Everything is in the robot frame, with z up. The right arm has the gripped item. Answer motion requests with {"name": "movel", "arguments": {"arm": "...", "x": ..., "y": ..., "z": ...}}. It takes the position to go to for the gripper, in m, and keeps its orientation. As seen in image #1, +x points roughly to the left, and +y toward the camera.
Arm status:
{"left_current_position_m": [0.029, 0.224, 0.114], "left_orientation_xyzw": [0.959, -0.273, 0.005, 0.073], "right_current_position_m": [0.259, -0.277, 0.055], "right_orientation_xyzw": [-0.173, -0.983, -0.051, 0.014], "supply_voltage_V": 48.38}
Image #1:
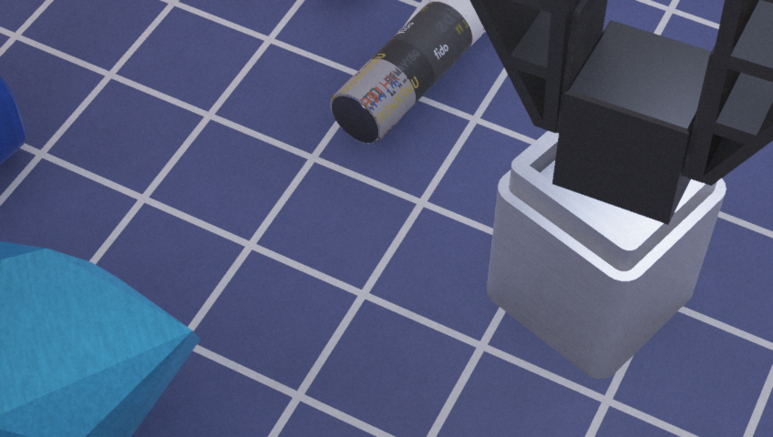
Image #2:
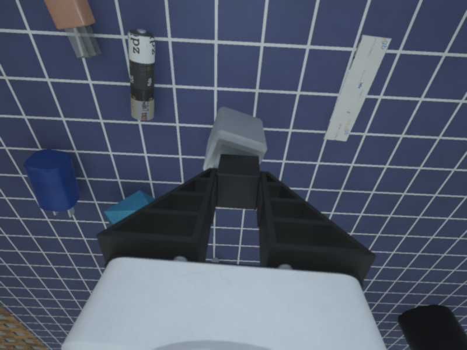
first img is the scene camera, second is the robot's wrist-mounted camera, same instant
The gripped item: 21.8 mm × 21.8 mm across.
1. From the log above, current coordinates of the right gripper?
[0.259, -0.277, 0.055]
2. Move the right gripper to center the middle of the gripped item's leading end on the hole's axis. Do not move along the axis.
{"name": "movel", "arguments": {"arm": "right", "x": 0.261, "y": -0.280, "z": 0.055}}
